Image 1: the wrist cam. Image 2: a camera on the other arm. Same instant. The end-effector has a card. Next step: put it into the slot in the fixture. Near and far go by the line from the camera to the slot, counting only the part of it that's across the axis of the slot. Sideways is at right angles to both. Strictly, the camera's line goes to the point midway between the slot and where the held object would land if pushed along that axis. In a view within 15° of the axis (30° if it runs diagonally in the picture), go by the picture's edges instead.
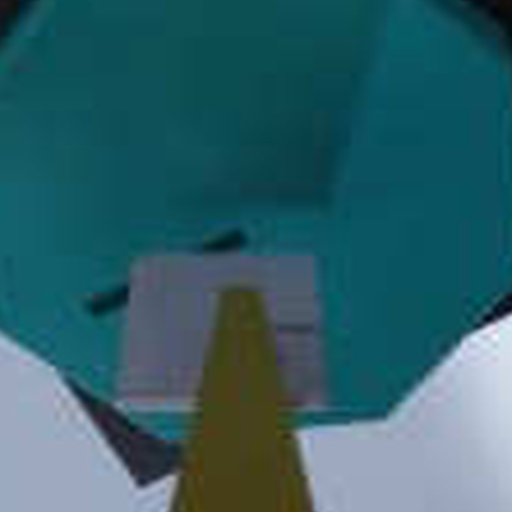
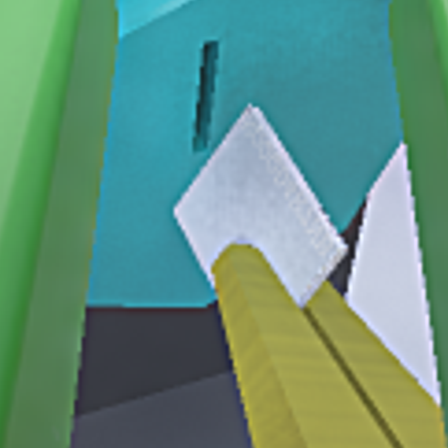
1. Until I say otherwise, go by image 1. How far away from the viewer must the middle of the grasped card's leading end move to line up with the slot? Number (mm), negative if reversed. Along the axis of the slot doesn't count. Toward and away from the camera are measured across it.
5.6
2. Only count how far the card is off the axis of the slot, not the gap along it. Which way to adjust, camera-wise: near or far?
Far.
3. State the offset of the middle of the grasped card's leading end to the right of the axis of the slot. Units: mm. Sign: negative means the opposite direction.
7.8
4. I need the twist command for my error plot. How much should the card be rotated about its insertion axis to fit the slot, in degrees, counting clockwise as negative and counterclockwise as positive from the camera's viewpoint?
29°
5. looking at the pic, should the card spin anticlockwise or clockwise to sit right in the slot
anticlockwise
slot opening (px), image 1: (165, 273)
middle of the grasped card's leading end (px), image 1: (224, 259)
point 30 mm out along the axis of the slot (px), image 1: (153, 405)
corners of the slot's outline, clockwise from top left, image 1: (83, 304), (239, 227), (249, 243), (94, 319)
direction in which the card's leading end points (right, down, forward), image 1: [0.00, -0.31, 0.95]
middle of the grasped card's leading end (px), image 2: (214, 159)
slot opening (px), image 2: (205, 98)
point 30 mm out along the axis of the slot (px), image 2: (283, 230)
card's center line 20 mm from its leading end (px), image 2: (265, 247)
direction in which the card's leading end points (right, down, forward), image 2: [-0.37, -0.60, 0.71]
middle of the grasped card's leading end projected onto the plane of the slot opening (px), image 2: (203, 140)
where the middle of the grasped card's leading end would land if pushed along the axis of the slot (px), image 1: (224, 241)
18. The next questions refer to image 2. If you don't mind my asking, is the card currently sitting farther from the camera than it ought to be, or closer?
farther
